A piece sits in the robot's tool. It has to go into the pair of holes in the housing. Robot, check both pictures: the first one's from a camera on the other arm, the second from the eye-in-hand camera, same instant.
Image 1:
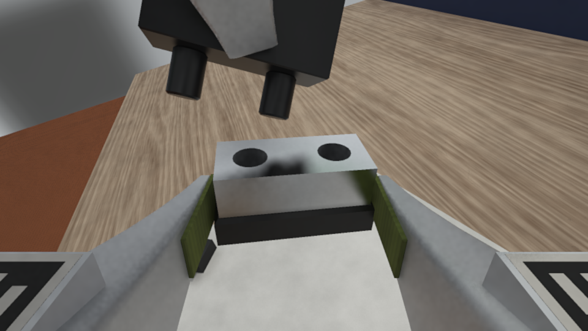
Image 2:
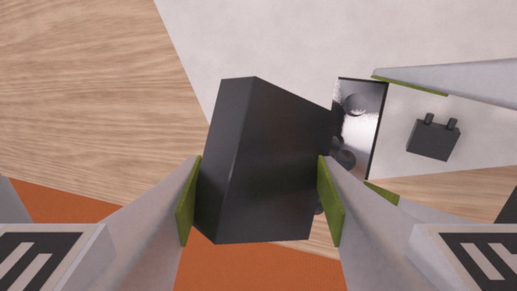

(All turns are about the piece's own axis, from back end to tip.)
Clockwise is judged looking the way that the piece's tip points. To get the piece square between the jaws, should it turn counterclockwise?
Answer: Yes
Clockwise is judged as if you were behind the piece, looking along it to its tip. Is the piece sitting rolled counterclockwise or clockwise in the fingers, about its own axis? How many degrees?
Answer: 21° clockwise
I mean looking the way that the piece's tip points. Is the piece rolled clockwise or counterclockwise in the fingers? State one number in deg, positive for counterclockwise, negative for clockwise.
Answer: -21
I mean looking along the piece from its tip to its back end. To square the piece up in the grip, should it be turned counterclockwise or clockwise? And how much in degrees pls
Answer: 21° clockwise
